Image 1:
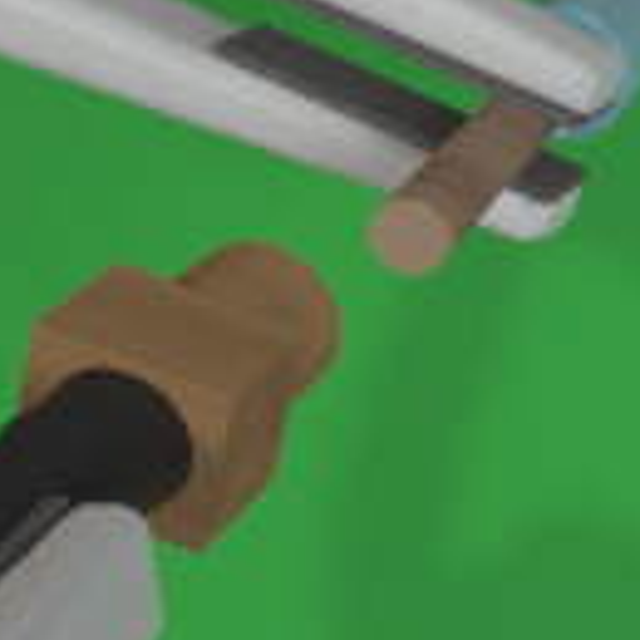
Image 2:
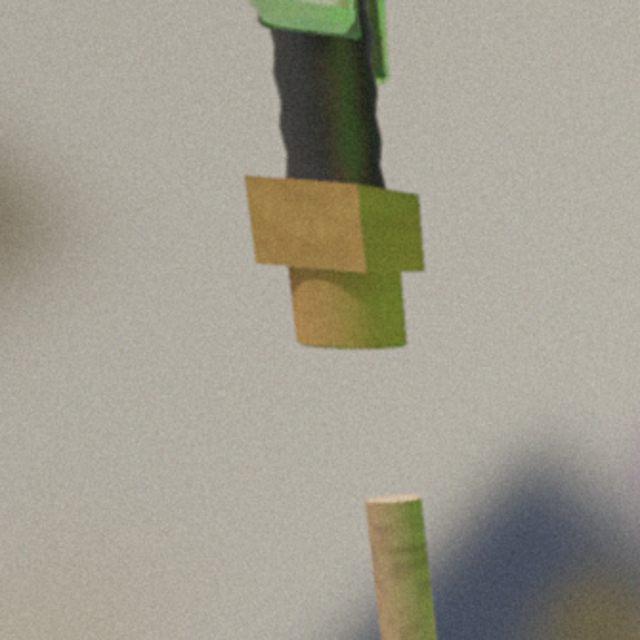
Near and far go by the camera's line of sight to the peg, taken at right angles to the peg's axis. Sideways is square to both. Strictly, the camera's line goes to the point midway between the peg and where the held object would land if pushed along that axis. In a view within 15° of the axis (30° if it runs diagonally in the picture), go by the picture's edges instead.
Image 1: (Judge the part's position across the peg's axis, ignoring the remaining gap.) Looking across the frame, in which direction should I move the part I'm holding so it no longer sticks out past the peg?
To the right.

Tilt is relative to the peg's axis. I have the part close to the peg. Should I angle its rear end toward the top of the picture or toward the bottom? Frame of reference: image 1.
Top

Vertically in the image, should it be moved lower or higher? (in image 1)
Lower

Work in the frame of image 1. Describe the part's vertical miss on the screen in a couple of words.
Too far up

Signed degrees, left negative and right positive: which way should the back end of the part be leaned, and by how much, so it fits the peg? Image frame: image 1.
+7°
